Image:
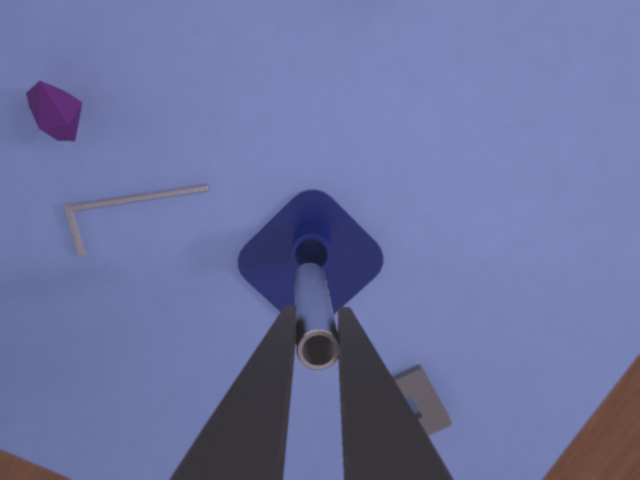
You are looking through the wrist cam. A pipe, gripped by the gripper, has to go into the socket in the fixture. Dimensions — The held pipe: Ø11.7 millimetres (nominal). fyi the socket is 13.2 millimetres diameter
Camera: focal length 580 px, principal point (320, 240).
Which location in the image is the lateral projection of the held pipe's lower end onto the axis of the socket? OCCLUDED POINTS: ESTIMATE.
(310, 275)
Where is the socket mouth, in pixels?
(311, 255)
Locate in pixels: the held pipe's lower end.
(309, 278)
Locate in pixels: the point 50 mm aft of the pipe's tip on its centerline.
(316, 333)
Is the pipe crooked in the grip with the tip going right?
no
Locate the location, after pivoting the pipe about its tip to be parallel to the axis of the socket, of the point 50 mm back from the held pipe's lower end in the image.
(305, 341)
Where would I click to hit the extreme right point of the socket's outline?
(327, 256)
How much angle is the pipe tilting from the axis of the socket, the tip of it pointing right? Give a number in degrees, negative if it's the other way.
-3
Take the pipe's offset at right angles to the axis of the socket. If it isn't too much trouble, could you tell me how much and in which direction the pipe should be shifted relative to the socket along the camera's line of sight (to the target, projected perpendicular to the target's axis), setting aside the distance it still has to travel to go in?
1 mm toward the camera
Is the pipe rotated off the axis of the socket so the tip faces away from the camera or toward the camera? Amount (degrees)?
away, 3 degrees
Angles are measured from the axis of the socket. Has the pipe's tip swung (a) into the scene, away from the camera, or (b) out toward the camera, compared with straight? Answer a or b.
a
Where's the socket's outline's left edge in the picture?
(295, 254)
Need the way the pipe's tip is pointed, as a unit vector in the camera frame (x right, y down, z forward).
[-0.06, -0.25, 0.97]
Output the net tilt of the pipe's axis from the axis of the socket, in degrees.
4 degrees
